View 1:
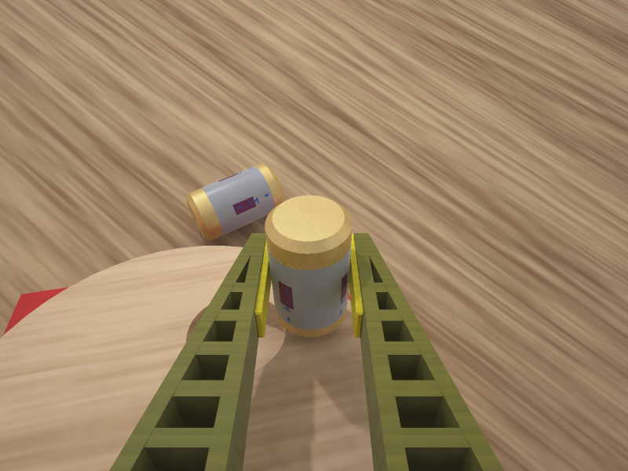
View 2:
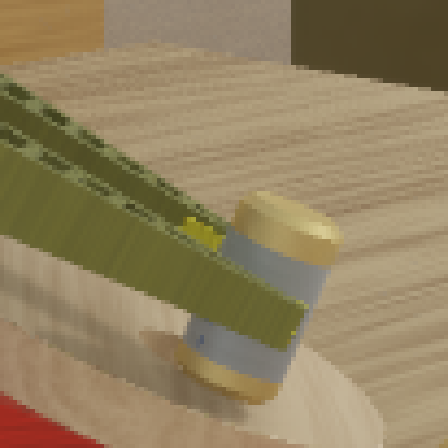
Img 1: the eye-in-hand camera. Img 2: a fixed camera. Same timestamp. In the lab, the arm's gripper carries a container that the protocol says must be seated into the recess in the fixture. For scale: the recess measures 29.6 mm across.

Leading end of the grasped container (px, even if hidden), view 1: (311, 310)
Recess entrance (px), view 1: (236, 331)
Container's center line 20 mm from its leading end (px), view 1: (309, 265)
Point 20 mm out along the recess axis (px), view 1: (227, 285)
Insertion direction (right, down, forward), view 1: [0.00, 0.77, 0.63]
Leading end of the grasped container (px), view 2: (221, 384)
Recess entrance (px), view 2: (205, 363)
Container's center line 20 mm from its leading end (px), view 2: (261, 290)
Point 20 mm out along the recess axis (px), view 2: (247, 276)
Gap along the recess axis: 3 mm
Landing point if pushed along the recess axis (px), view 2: (215, 397)
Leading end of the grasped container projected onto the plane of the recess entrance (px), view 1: (311, 316)
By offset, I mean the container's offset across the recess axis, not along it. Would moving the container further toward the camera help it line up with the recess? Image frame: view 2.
No
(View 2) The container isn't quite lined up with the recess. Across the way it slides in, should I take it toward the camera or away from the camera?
away
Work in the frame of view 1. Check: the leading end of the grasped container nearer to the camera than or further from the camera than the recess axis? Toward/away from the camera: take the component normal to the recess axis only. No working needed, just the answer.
Further
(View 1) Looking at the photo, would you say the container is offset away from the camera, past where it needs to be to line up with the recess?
Yes
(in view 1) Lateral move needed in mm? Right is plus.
-23 mm
